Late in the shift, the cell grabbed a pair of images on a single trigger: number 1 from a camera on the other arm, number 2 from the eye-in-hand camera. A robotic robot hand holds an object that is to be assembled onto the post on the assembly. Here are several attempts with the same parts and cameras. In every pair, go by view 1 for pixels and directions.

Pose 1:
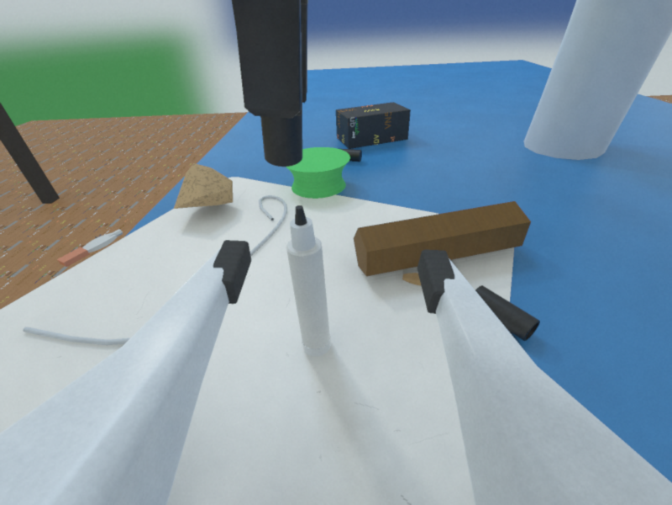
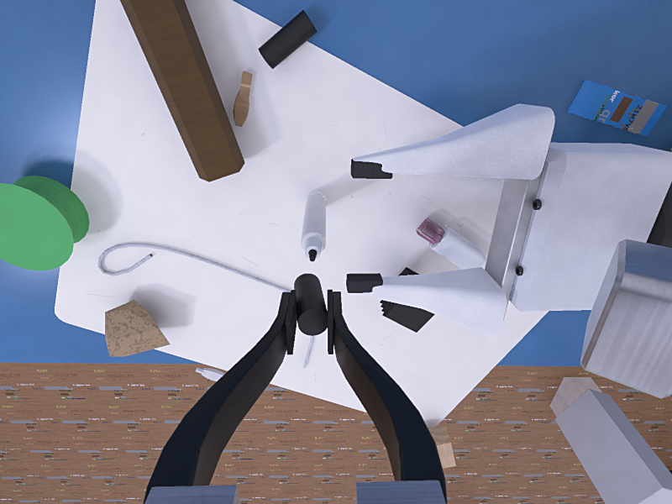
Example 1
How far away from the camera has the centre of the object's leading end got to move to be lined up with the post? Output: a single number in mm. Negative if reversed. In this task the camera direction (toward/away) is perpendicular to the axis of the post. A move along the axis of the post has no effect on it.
-2
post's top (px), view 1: (299, 207)
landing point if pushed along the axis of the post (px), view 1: (290, 204)
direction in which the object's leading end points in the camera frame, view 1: [-0.07, 0.71, 0.70]

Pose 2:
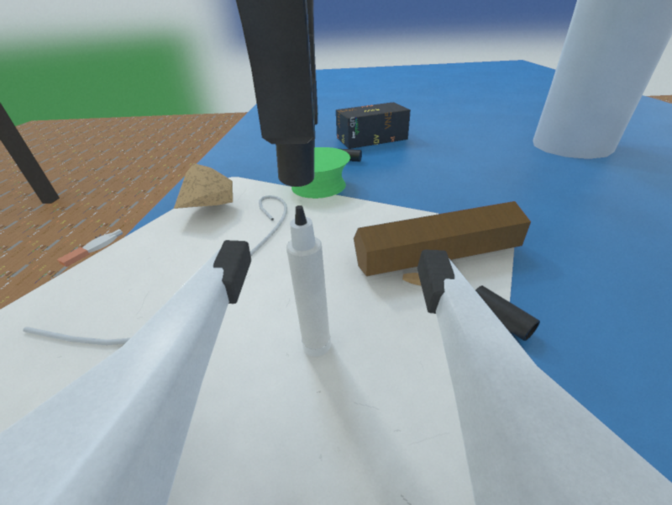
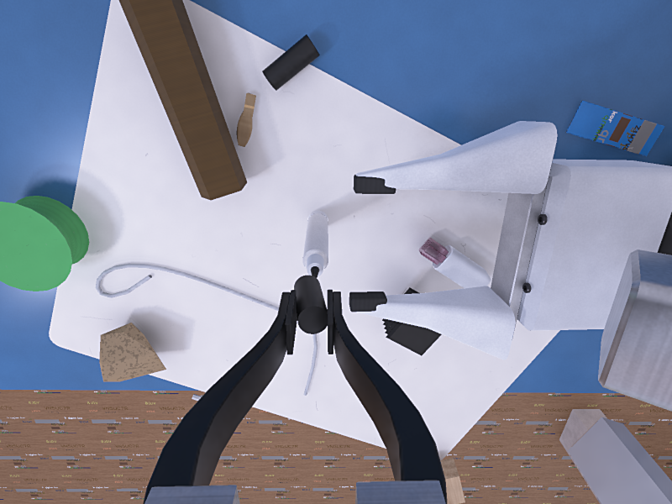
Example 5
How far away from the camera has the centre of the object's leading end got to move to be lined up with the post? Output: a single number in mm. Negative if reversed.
-3
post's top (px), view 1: (299, 207)
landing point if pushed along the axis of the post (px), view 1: (299, 202)
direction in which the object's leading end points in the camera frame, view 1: [-0.06, 0.71, 0.70]

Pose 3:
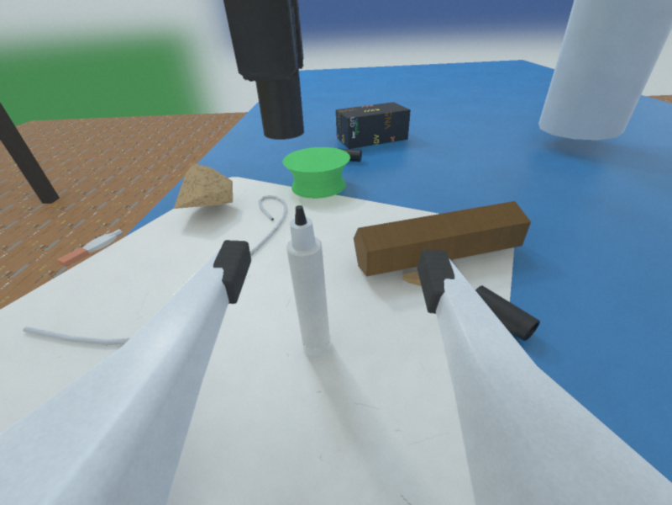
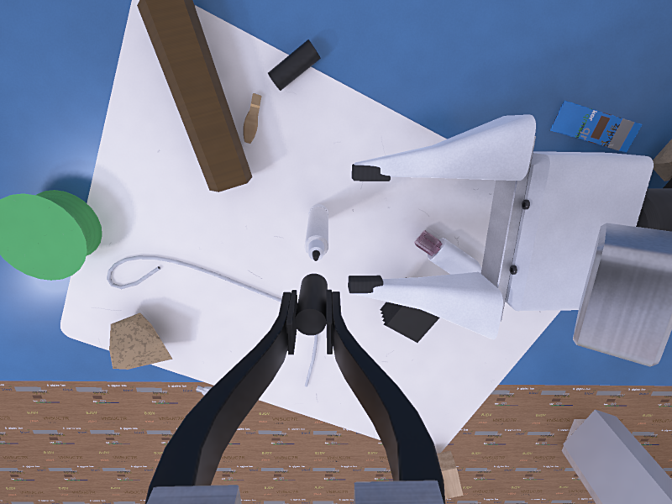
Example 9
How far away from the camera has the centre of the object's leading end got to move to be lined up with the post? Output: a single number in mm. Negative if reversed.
0
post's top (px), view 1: (299, 207)
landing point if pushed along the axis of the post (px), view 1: (294, 207)
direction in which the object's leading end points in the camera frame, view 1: [0.03, 0.81, 0.59]
